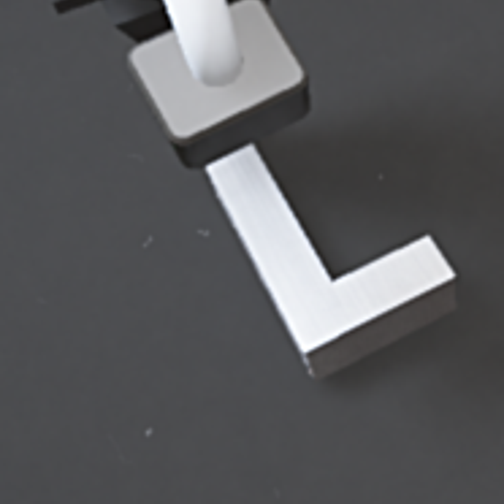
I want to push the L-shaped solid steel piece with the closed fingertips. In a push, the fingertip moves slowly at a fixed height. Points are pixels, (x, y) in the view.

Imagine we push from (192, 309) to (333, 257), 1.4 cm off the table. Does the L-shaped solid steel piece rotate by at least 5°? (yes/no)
no
